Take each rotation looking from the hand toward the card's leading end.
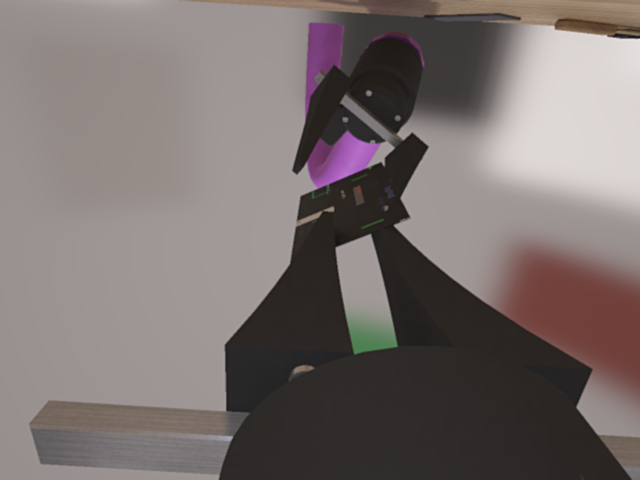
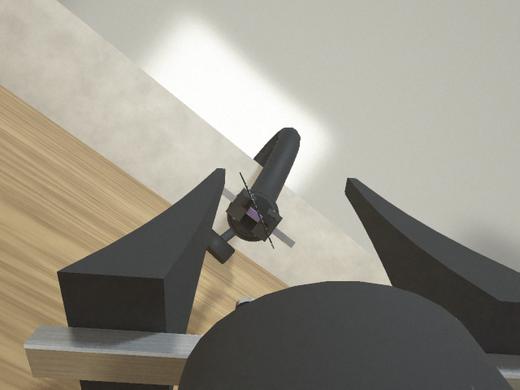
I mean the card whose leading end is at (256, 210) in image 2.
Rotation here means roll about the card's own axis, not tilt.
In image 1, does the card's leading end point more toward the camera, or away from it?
away
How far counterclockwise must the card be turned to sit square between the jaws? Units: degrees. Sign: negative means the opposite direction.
-28.2
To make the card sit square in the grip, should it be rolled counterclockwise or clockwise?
clockwise
